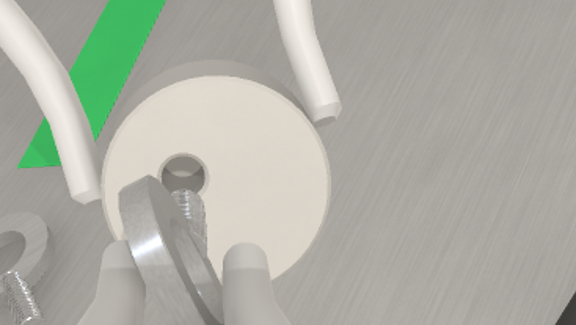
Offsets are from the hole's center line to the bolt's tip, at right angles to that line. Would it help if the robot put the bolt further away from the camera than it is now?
No
